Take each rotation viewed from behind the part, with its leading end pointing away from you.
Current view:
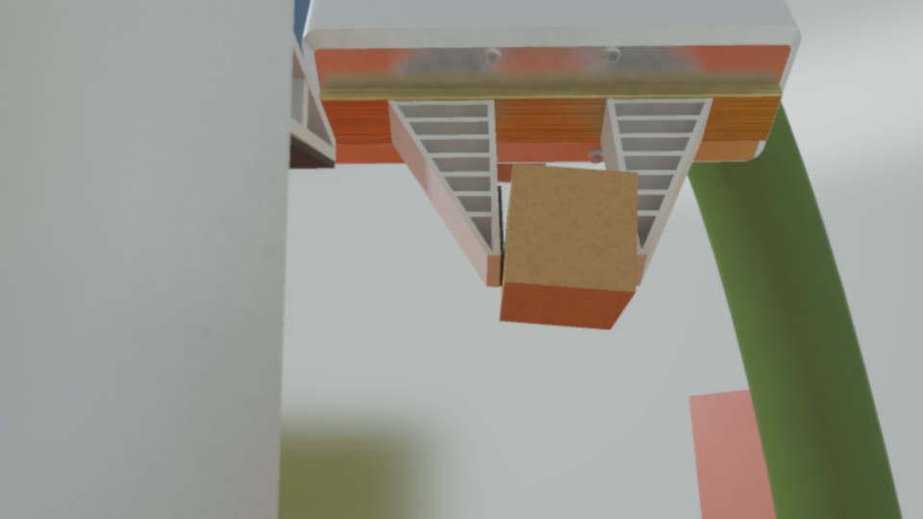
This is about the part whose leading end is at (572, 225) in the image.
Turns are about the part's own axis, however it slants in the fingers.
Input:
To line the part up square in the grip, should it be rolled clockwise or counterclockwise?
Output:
clockwise
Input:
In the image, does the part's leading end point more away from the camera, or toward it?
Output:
toward
